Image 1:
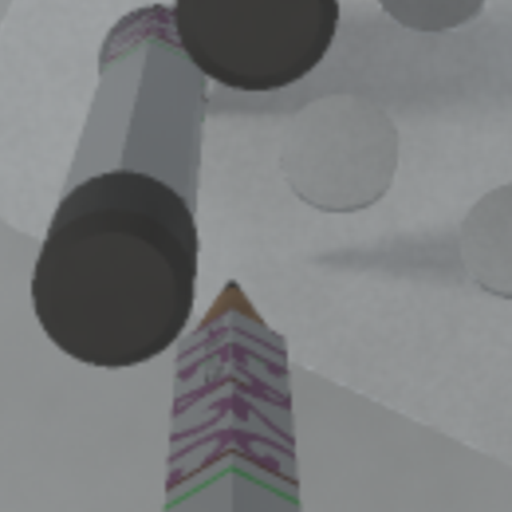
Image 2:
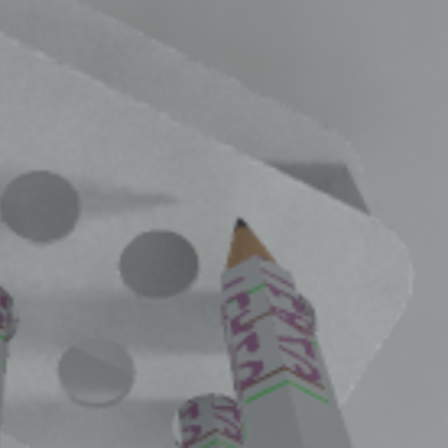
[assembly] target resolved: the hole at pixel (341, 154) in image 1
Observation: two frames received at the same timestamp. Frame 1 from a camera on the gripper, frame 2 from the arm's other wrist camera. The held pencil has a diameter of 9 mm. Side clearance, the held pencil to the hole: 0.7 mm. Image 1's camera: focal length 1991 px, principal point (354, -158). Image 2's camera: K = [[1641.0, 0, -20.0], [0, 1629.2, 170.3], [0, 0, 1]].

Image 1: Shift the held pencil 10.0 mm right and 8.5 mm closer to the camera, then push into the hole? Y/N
Yes. It's already straight, so go ahead.

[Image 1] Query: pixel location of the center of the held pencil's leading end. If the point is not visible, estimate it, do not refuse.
(231, 285)

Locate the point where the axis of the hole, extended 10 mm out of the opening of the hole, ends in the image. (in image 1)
(347, 184)

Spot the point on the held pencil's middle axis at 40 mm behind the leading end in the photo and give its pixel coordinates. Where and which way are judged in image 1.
(232, 469)

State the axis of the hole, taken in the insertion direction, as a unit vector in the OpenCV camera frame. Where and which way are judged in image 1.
[-0.06, -0.09, 0.99]

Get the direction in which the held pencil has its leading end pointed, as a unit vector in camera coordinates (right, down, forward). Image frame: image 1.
[-0.06, -0.07, 1.00]

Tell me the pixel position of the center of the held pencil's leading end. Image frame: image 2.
(239, 220)

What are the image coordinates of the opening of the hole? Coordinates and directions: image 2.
(159, 267)

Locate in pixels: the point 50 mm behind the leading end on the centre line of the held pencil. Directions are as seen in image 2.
(284, 416)

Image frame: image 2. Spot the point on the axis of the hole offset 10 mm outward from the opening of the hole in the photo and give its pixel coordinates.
(162, 297)

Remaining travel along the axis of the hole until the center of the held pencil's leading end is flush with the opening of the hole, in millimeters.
7.0 mm

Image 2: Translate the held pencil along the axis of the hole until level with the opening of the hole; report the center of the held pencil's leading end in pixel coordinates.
(234, 201)

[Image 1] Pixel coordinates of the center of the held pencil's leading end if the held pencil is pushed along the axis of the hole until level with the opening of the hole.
(232, 259)
